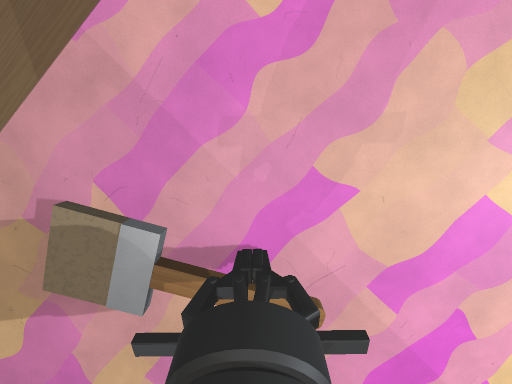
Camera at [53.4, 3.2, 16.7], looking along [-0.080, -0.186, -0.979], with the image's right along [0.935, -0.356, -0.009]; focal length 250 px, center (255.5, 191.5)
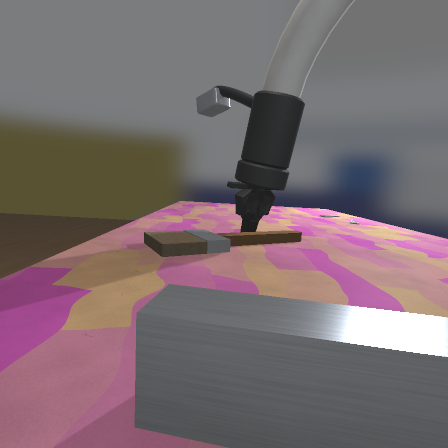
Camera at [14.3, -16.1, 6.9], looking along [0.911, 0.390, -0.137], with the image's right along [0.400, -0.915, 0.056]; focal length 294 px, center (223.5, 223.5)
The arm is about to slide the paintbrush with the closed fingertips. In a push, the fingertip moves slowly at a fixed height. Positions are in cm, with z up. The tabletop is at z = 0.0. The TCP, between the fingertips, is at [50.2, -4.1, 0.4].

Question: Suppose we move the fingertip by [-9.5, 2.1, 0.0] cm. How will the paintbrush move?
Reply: It slides along with almost no turn.

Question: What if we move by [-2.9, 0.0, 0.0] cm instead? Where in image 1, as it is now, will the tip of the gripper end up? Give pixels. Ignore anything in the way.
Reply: [214, 268]
